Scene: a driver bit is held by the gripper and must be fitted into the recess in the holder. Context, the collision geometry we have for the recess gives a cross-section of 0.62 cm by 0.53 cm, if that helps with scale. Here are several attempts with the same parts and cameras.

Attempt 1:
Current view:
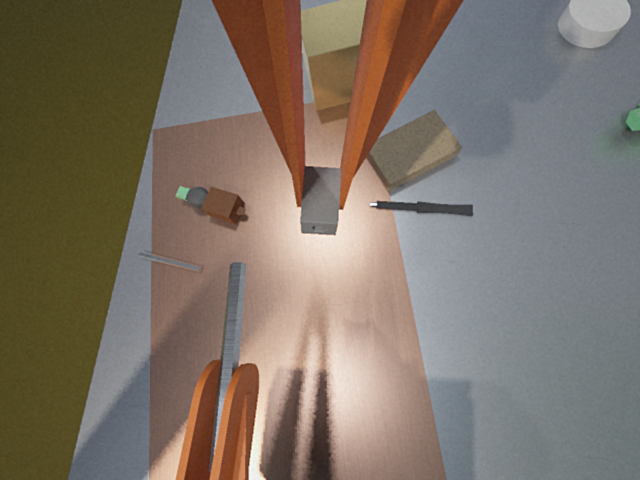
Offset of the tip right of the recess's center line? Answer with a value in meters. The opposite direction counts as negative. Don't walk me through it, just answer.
-0.028
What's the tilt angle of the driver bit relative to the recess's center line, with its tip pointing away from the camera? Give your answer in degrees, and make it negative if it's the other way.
+6.8
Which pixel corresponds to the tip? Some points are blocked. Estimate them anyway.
(238, 264)

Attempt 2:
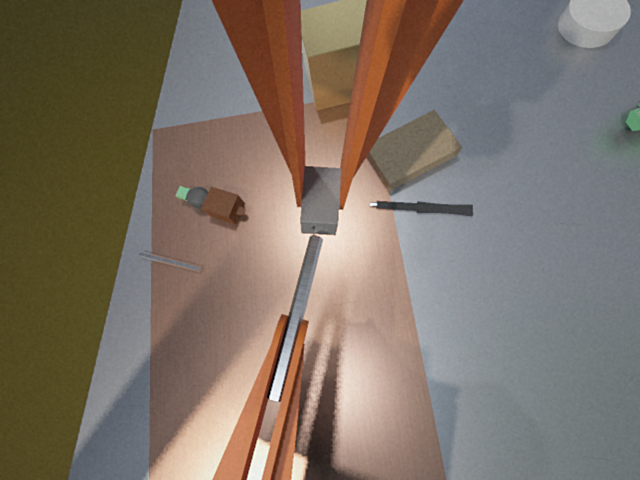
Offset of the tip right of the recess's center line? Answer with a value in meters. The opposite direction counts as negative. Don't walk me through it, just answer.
-0.001
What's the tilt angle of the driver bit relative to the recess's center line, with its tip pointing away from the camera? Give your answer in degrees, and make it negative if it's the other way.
-2.8
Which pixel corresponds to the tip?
(316, 236)
